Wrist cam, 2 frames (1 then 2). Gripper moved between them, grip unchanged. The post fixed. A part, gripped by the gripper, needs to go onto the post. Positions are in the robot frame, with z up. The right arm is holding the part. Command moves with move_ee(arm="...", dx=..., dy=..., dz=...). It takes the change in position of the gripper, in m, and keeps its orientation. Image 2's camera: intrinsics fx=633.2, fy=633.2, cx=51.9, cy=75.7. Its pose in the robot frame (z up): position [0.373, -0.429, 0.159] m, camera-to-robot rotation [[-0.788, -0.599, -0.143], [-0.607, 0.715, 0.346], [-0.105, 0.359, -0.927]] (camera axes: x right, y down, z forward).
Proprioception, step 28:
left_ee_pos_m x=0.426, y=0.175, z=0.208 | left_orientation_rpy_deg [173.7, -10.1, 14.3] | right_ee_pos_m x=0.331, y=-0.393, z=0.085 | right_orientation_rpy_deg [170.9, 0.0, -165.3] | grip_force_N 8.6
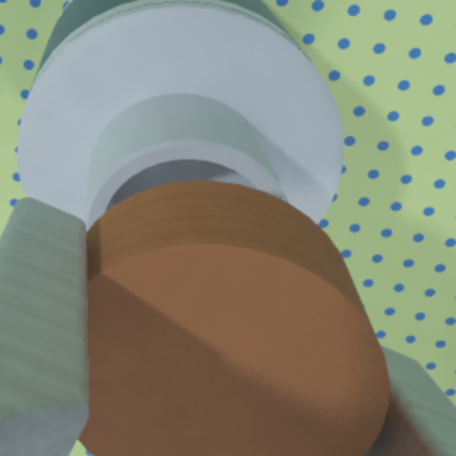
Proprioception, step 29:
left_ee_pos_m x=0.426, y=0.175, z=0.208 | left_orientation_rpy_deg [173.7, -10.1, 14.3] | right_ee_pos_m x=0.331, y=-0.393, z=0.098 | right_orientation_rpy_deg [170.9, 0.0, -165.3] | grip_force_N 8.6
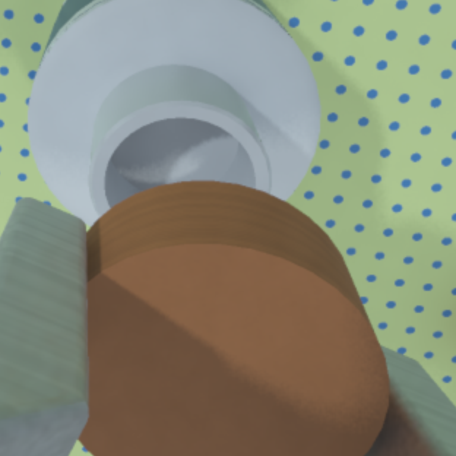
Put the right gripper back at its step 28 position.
move_ee(arm="right", dx=0.000, dy=0.000, dz=-0.013)
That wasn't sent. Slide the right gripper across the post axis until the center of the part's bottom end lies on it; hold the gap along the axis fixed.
move_ee(arm="right", dx=0.000, dy=0.001, dz=0.000)
